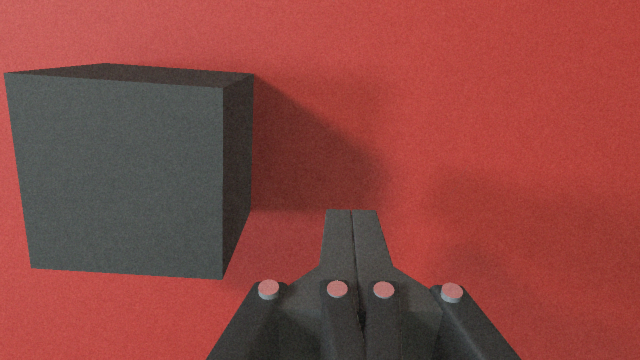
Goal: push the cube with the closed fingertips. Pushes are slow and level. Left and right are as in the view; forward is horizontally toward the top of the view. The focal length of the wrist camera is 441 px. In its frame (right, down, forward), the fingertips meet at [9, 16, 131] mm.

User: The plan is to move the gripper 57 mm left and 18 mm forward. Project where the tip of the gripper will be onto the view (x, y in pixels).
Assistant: [151, 178]

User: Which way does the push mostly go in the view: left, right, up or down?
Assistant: left

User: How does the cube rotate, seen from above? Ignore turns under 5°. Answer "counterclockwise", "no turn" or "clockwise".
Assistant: no turn

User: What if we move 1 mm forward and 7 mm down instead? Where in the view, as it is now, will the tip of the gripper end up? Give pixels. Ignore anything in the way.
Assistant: [348, 224]

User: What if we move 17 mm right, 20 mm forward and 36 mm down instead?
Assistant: [390, 142]
